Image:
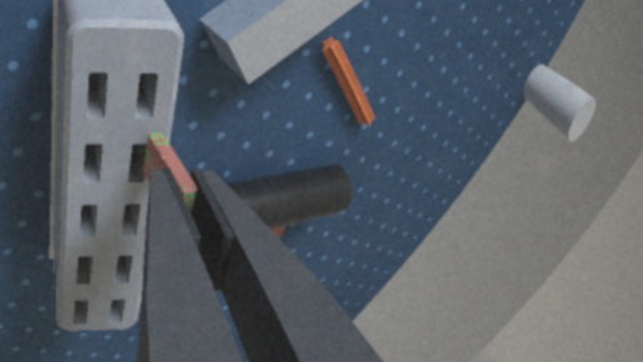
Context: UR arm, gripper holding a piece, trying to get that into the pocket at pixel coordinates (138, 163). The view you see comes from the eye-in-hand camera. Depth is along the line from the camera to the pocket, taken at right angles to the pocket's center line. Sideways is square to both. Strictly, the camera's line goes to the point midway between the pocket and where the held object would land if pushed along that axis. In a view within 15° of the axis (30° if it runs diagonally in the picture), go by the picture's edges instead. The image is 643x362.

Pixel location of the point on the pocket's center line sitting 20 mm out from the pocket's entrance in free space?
(149, 205)
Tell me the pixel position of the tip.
(152, 151)
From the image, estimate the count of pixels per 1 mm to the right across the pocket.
3.3
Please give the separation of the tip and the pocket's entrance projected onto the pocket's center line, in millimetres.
0 mm
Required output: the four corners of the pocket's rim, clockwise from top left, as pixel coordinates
(132, 143), (149, 143), (144, 182), (127, 182)
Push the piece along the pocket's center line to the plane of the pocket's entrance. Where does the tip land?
(152, 150)
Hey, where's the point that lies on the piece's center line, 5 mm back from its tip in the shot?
(157, 161)
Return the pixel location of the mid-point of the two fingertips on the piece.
(177, 193)
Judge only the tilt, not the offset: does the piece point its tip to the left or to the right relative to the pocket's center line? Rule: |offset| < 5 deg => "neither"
left
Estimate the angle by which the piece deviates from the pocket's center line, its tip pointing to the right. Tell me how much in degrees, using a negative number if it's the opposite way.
-9
